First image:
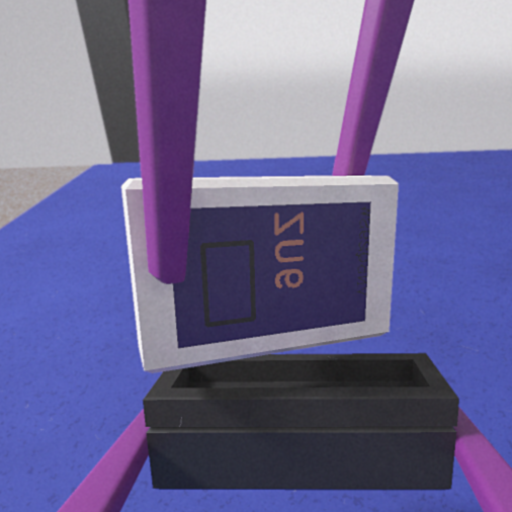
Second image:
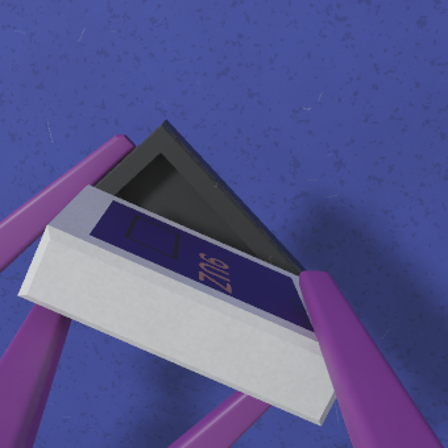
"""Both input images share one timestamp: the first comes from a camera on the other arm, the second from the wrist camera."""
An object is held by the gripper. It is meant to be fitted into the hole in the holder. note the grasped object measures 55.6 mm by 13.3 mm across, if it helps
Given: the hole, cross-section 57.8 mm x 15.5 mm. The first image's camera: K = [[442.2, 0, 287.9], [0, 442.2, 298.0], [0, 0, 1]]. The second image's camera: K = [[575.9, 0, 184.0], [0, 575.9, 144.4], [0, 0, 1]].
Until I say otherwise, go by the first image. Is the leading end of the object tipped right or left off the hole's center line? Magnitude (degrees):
left, 0.8°
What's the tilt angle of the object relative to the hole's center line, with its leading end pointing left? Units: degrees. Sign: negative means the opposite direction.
0.8
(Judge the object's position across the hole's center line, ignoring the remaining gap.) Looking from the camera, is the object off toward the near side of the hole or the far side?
Near side
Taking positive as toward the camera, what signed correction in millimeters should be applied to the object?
-2.5 mm
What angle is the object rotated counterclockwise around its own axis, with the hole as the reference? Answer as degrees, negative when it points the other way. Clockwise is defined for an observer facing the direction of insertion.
23.5
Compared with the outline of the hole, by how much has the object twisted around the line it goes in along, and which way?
Anticlockwise, 23.5°.
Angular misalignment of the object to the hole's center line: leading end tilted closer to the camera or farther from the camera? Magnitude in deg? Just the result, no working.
farther, 1.6°
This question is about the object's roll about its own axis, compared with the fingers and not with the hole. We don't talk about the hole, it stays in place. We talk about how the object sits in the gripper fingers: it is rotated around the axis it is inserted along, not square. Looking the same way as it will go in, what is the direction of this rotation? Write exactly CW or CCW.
CW
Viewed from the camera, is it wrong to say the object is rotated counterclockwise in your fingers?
Yes
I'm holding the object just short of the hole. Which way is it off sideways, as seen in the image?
Left.
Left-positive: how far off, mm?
6.9 mm
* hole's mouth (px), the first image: [299, 372]
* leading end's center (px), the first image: [269, 344]
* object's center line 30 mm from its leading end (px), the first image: [266, 211]
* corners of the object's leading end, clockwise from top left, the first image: [147, 353], [357, 322], [379, 336], [152, 373]
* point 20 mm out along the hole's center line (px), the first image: [298, 291]
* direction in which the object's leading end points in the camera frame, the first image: [0.00, 0.96, 0.28]
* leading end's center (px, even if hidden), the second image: [190, 258]
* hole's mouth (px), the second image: [218, 261]
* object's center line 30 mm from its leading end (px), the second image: [187, 313]
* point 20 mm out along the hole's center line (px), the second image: [222, 289]
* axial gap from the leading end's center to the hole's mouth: 8.3 mm
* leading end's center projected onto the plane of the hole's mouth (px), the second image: [191, 248]
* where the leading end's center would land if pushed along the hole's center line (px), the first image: [270, 378]
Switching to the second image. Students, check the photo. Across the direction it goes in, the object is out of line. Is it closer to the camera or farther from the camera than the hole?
Closer
